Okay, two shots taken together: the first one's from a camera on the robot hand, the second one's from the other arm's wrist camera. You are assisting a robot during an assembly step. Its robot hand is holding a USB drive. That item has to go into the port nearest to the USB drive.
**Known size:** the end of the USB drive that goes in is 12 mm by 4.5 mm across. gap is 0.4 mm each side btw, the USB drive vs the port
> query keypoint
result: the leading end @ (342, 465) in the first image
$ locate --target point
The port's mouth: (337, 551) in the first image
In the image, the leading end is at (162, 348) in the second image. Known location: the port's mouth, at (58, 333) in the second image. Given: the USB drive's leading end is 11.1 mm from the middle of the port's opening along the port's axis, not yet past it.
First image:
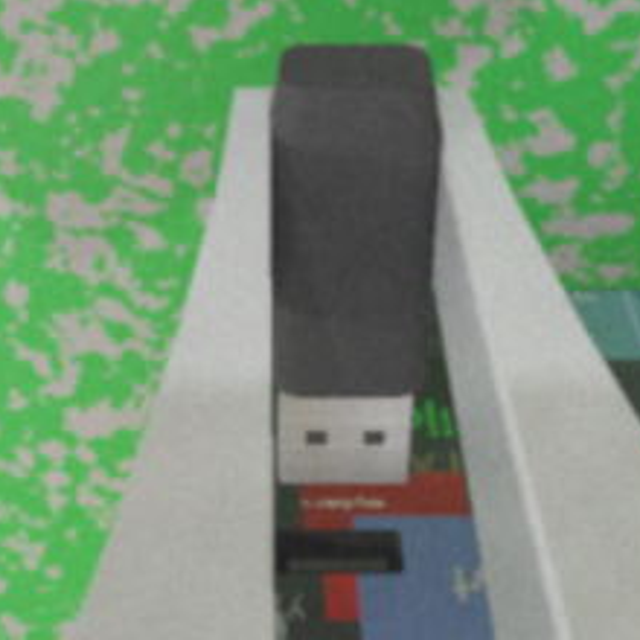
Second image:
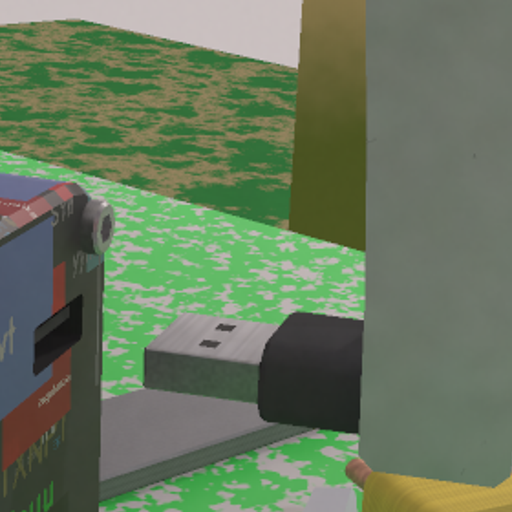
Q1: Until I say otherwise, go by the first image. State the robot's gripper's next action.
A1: It's lined up and straight, so slide it straight in.
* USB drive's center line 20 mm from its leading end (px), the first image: (348, 294)
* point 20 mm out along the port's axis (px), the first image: (342, 391)
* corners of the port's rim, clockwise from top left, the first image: (271, 529), (400, 529), (405, 574), (271, 574)
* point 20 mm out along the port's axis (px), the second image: (247, 360)
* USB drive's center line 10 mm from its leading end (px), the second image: (257, 361)
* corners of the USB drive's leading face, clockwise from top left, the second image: (143, 347), (182, 310), (180, 350), (142, 388)
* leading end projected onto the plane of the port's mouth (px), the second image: (58, 334)
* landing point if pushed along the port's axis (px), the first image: (339, 551)
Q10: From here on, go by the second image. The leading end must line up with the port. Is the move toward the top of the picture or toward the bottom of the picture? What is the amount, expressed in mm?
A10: 0 mm
